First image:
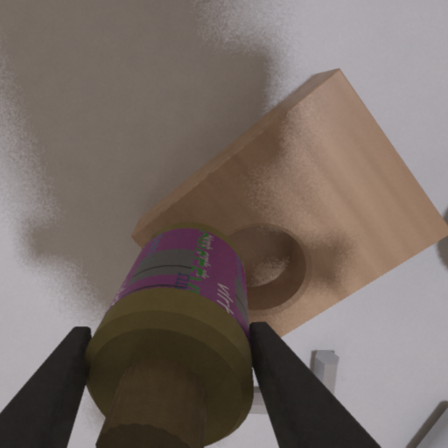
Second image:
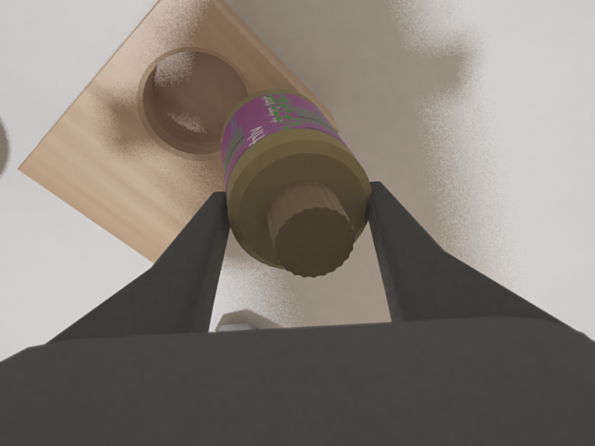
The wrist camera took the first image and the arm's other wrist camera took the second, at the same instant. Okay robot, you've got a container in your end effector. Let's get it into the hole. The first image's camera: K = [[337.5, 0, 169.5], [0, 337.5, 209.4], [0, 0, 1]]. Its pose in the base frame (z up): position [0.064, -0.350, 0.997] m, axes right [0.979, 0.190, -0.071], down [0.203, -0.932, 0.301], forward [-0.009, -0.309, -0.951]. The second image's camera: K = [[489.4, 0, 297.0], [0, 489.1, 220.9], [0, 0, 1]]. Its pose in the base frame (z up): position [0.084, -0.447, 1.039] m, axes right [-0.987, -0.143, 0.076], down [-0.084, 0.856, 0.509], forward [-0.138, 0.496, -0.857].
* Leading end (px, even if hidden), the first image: [191, 268]
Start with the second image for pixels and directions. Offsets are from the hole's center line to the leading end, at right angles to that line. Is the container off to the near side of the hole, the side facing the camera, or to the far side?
far
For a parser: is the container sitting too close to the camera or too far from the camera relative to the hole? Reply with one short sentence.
It is too far from the camera.
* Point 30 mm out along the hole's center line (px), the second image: [184, 144]
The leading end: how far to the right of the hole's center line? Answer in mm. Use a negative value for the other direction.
24
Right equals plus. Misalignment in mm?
24 mm
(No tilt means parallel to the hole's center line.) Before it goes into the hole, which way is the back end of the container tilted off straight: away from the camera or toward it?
The back end is tilted 2° toward the camera.
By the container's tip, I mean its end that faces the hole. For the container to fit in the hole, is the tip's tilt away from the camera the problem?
Yes
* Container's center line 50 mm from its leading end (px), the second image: [308, 225]
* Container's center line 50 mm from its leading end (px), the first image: [157, 419]
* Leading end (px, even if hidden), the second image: [274, 140]
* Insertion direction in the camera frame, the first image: [0.07, -0.30, 0.95]
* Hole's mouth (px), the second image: [196, 107]
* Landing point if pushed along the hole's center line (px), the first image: [191, 249]
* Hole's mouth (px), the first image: [258, 271]
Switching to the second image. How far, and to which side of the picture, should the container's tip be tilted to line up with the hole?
5° to the right
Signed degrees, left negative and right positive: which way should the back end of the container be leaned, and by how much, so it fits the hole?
-5°
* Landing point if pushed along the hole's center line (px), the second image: [273, 125]
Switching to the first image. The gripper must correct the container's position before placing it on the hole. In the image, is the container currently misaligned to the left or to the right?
To the left
